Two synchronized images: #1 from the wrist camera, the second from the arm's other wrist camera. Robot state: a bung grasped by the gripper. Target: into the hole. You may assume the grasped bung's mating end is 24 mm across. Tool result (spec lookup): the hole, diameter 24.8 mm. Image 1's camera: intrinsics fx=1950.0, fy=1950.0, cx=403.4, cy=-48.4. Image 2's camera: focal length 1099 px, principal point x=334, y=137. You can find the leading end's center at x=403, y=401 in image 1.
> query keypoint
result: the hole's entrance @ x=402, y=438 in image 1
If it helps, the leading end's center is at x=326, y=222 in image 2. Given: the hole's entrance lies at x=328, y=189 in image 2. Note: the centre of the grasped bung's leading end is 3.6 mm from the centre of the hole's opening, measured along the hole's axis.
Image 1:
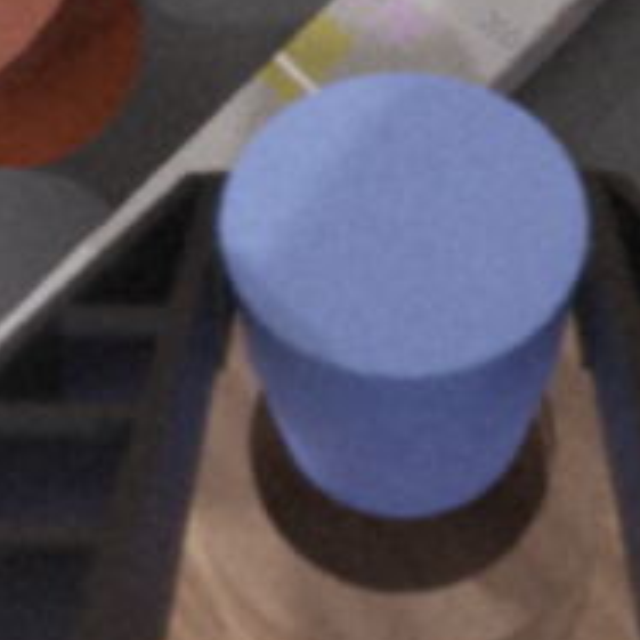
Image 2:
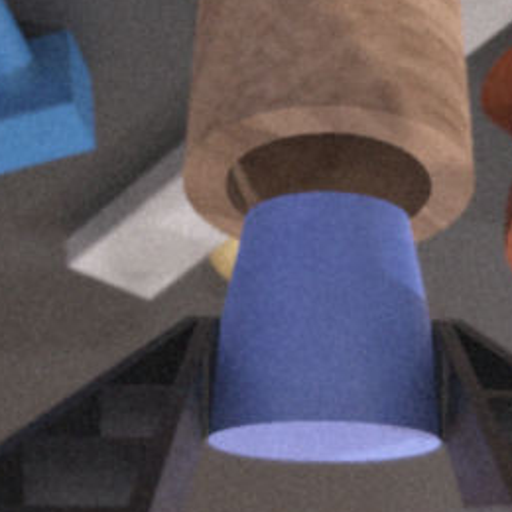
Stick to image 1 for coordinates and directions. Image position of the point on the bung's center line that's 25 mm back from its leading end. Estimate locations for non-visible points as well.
x=403, y=221

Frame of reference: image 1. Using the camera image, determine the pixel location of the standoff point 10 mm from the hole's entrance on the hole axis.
x=402, y=392

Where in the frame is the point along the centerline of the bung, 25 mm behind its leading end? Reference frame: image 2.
x=324, y=436

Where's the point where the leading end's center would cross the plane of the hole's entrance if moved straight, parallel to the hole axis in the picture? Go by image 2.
x=327, y=197

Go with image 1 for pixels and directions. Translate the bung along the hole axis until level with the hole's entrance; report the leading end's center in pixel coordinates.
x=403, y=417

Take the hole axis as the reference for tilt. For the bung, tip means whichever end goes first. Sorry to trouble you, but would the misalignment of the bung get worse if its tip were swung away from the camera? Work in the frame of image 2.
No

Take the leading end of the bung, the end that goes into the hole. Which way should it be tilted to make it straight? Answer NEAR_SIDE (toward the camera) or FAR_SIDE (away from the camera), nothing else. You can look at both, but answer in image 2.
FAR_SIDE

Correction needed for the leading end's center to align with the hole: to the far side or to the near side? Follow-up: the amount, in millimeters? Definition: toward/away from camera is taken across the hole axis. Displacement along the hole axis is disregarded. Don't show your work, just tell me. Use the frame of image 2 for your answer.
near side, 2 mm

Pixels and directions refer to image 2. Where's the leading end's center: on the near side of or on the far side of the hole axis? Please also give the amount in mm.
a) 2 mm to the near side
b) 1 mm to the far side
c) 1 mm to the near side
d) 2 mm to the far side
d

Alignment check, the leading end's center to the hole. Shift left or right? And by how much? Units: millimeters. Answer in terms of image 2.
0 mm

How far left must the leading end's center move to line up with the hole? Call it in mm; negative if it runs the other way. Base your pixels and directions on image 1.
0

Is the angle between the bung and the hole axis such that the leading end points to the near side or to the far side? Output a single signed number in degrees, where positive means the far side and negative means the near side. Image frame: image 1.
-9
